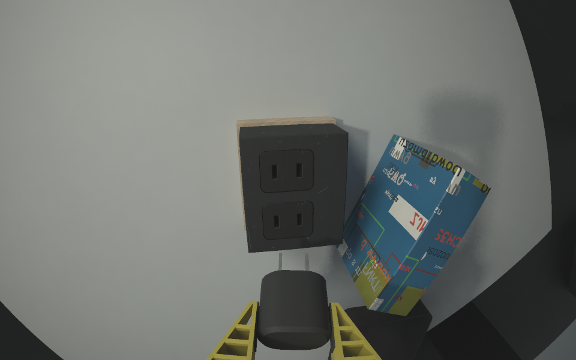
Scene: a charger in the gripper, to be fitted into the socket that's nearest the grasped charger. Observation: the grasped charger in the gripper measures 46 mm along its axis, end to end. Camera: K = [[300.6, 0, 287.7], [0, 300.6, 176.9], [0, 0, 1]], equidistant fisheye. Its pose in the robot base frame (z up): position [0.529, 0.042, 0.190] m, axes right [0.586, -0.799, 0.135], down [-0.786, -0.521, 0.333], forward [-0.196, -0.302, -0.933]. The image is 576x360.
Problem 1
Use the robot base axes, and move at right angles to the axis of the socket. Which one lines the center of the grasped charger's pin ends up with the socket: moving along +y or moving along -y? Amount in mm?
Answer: 4 mm +y
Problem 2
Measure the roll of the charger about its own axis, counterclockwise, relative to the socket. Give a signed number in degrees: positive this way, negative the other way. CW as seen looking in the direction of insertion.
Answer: -2
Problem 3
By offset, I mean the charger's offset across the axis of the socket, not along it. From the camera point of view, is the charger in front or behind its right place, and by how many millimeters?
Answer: Behind, 7 mm
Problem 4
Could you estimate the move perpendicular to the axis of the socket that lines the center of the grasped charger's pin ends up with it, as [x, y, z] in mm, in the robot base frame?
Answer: [6.6, 4.0, 0.0]
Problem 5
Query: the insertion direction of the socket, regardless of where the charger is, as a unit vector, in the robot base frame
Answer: [0.00, 0.00, -1.00]
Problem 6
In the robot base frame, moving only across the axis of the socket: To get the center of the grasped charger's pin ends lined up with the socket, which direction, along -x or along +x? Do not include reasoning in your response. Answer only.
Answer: +x
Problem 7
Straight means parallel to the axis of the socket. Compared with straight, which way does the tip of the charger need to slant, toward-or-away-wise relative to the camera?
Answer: Away from the camera
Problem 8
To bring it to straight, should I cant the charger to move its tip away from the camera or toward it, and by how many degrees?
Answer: Tip away from the camera, 12°
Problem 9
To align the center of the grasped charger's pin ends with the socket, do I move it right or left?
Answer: Right
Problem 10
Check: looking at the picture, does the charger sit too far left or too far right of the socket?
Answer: Too far left
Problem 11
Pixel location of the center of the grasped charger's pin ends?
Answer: [293, 256]
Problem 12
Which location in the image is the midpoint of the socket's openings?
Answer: [288, 221]
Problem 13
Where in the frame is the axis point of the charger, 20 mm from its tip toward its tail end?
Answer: [293, 290]
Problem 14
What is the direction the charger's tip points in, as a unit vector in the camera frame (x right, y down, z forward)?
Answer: [0.01, -0.56, 0.83]
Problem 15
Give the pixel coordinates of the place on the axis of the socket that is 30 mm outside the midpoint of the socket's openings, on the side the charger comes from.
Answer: [297, 251]
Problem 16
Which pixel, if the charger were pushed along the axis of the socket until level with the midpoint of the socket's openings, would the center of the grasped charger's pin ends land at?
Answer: [287, 233]
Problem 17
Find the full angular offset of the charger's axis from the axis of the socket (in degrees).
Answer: 16
